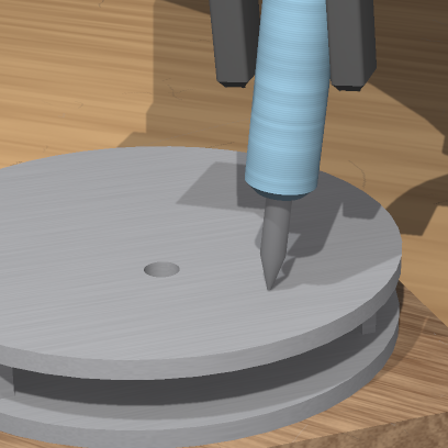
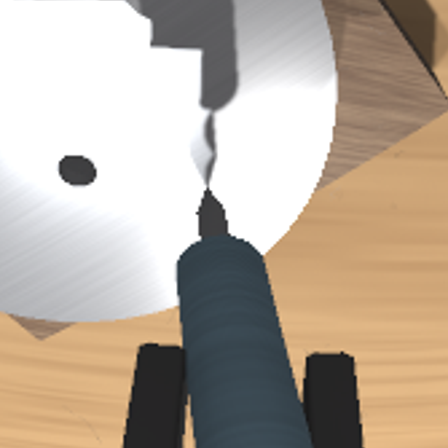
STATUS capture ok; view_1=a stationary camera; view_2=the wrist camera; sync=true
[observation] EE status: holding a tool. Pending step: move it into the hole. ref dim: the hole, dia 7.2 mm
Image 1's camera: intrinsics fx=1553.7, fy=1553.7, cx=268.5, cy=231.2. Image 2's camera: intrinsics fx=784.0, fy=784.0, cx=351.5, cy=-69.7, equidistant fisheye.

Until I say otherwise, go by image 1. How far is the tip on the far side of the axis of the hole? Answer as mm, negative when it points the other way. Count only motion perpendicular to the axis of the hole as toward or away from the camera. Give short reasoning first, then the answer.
Image 1: tip at (269, 289), hole at (161, 269)
Image 2: tip at (207, 188), hole at (77, 170)
Let g be the gap along the axis, d the offset away from image 1's camera, and s the offset to the right in image 1
s ≈ 21.0 mm
In image 1 it looks -4.5 mm out along the axis: 0.9 g + 0.43 d - 0.02 s = -4.5
In image 2 it looks -2.9 mm out along the axis: 0.6 g - 0.66 d - 0.46 s = -2.9
Solving: g = 0.3 mm, d = -10.0 mm
So: -10.0
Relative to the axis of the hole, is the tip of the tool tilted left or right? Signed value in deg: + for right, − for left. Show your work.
Tip at (269, 289)
50 mm back along its center line: (296, 41)
If it were straight, that would be at (270, 41)
The difference has a component of 26.3 px right
At about 5.53 px/mm, that's 26.3 / 5.53 = 4.8 mm
Its rear end leans asin(4.8 / 50) = 6° that way, so its tip points left
So: -6
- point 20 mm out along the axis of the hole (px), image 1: (159, 176)
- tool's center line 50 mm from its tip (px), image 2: (244, 403)
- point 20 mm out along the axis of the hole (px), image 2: (59, 243)
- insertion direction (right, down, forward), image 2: [-0.15, -0.31, 0.94]
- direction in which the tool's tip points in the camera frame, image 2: [-0.24, -0.27, 0.93]
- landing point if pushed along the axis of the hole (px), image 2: (207, 188)
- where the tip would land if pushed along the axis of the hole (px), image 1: (269, 290)
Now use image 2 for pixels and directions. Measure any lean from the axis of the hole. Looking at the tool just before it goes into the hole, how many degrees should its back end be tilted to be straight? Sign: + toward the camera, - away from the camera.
-3°
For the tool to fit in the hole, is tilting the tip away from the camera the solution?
No
